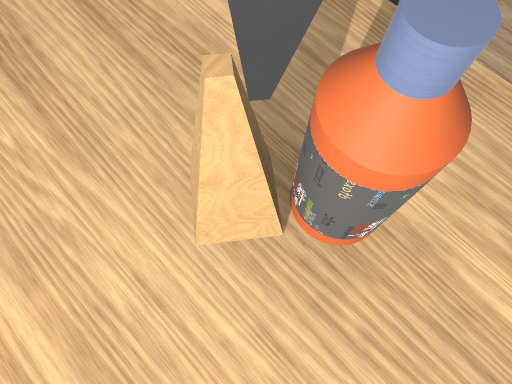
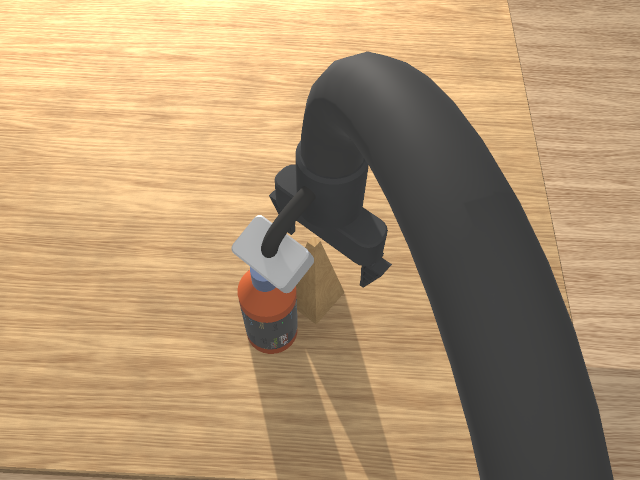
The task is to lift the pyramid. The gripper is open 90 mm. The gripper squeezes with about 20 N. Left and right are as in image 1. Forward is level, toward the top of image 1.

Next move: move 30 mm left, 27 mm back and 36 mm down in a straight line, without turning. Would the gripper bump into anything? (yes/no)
no
